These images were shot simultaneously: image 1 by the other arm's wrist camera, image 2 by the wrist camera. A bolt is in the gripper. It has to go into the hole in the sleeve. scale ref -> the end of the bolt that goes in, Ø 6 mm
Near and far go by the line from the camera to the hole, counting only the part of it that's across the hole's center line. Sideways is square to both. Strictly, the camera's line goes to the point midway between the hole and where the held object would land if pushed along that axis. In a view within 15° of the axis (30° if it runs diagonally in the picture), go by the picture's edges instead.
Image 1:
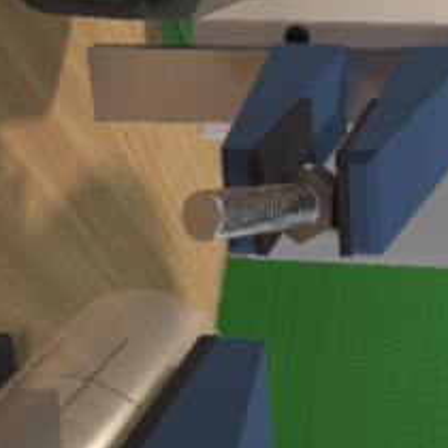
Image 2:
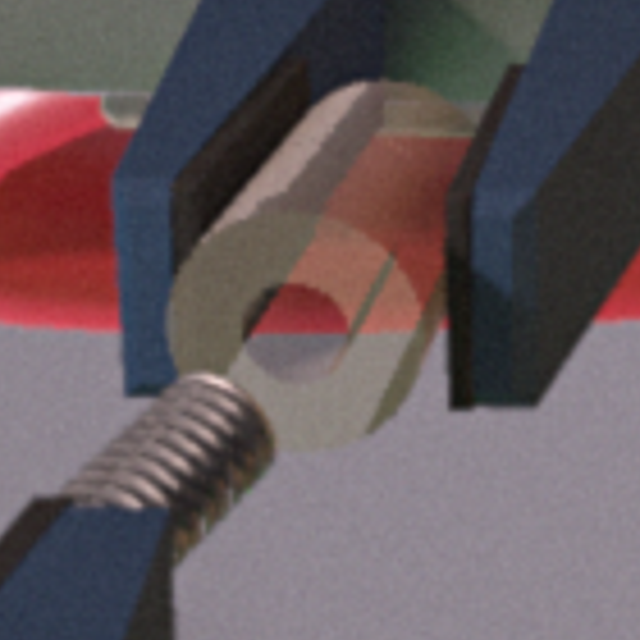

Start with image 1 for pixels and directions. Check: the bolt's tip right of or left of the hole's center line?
left
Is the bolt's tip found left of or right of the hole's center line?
left
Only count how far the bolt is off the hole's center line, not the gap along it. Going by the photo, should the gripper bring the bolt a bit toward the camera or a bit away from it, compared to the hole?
A bit away from the camera, 2.4 mm.
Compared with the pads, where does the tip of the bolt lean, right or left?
left
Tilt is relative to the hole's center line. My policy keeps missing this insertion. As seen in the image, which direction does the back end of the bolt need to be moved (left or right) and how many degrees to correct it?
Left, 25 degrees
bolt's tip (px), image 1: [201, 216]
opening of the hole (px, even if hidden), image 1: [147, 366]
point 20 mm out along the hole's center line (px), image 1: [219, 276]
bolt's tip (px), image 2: [225, 423]
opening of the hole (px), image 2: [295, 333]
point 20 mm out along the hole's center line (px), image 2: [192, 500]
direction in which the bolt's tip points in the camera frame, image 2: [0.38, -0.44, 0.81]
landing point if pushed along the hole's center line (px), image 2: [341, 241]
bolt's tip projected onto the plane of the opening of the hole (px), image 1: [109, 306]
